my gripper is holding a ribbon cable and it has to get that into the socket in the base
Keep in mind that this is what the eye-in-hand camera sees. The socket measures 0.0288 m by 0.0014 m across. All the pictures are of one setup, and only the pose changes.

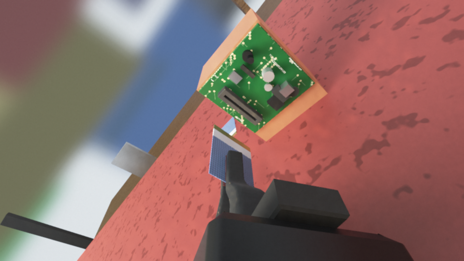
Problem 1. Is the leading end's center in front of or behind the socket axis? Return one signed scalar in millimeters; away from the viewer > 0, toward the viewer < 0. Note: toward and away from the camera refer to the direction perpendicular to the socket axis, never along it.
5.6
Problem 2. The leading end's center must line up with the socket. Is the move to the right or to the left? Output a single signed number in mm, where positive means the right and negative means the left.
6.2
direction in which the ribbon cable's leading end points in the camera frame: [-0.01, -0.60, 0.80]
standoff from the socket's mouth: 22.5 mm

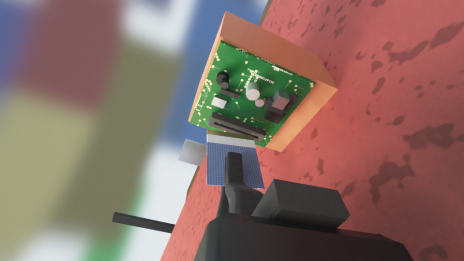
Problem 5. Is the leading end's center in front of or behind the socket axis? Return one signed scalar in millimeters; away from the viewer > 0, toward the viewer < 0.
-0.4
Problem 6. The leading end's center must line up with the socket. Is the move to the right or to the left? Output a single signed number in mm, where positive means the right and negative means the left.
3.8
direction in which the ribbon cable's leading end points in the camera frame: [-0.08, -0.68, 0.73]
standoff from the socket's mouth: 2.6 mm

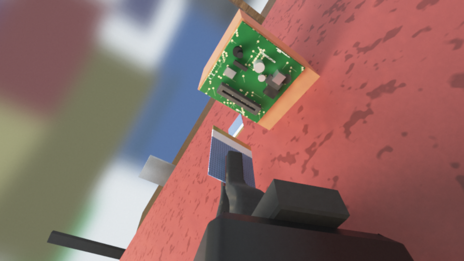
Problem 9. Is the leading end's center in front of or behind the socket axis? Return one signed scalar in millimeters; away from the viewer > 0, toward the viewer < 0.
4.4
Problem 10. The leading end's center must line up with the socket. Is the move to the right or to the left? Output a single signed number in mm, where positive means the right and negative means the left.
5.5
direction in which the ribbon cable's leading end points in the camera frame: [-0.01, -0.61, 0.79]
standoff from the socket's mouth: 36.1 mm

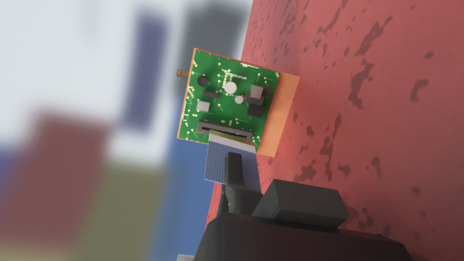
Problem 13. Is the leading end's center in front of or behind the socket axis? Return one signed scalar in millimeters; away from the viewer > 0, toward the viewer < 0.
1.7
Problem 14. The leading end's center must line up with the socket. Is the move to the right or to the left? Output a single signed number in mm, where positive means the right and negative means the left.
-3.6
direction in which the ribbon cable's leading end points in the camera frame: [-0.01, -0.61, 0.79]
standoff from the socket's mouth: 6.2 mm

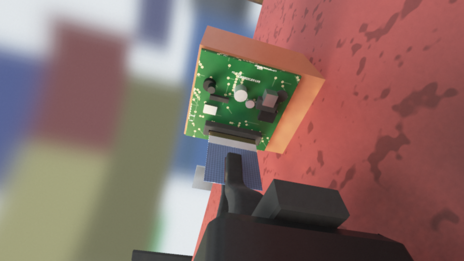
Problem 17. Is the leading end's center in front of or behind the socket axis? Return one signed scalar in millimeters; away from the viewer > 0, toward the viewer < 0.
0.0
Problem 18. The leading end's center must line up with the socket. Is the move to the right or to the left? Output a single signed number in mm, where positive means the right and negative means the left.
0.0
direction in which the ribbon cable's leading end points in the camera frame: [-0.01, -0.61, 0.79]
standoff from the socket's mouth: 0.2 mm

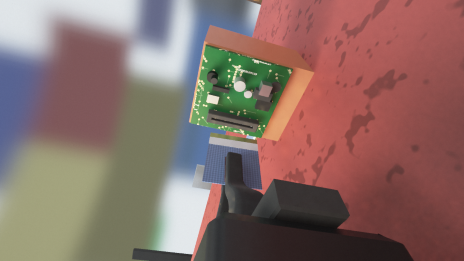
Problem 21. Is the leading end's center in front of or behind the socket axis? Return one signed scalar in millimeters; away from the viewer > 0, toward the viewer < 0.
-2.6
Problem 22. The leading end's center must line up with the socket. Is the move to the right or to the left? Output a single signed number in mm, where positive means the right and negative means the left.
-0.5
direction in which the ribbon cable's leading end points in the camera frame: [0.02, -0.60, 0.80]
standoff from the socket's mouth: 17.3 mm

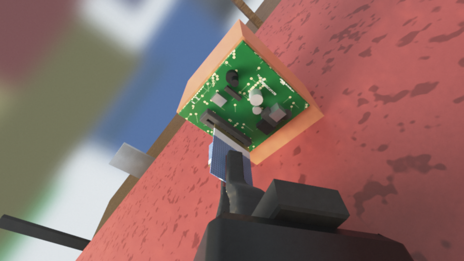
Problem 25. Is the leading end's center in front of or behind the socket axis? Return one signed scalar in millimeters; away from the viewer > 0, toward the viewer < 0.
2.6
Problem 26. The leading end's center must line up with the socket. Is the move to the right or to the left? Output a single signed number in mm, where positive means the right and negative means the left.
-3.4
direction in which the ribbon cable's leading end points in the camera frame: [-0.01, -0.61, 0.79]
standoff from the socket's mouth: 0.1 mm

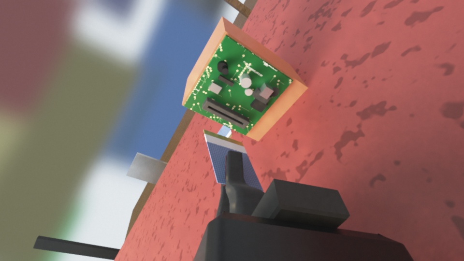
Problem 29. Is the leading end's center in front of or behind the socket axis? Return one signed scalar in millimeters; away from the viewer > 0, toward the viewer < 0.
-2.1
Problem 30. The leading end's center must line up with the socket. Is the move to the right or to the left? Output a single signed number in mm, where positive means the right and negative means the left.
3.0
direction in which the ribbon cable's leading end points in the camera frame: [-0.27, -0.63, 0.73]
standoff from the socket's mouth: 24.6 mm
